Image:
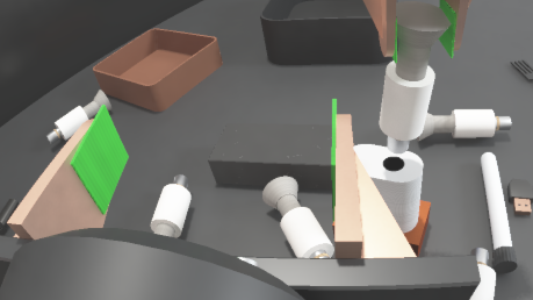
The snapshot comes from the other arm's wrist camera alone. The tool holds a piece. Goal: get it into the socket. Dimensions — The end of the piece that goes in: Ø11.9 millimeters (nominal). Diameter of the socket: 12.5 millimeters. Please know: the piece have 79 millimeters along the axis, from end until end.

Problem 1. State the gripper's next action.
Tilt the piece's top 6.6° to the left and 3.9° further from the camera, pivoting on its tip. Move the piece 1.9 mm to the left. Then push it straight in.
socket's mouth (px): (393, 163)
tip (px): (397, 146)
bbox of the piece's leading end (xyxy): [387, 139, 407, 154]
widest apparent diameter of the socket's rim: 22 px
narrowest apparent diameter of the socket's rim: 15 px
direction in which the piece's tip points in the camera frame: [-0.03, 0.68, 0.73]
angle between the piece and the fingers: 7.7°
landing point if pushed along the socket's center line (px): (396, 163)
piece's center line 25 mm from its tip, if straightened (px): (398, 109)
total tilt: 7.7°
